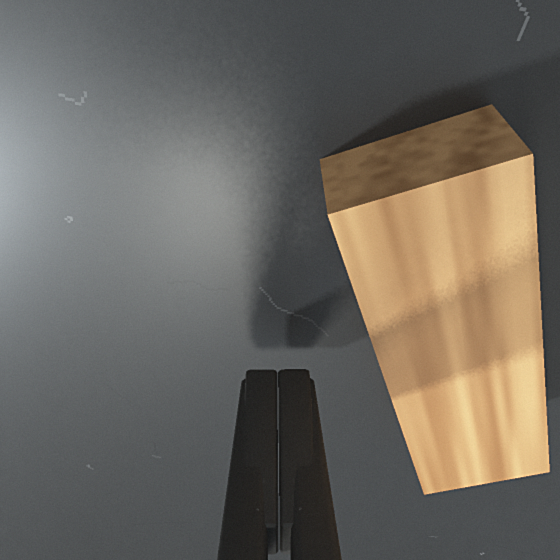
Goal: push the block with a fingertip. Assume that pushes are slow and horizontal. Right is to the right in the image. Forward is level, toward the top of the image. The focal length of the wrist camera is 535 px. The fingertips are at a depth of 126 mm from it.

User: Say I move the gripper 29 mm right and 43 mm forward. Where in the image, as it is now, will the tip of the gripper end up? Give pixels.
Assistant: (435, 234)

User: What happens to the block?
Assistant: It slides, and turns clockwise by about 25° (seen from above).
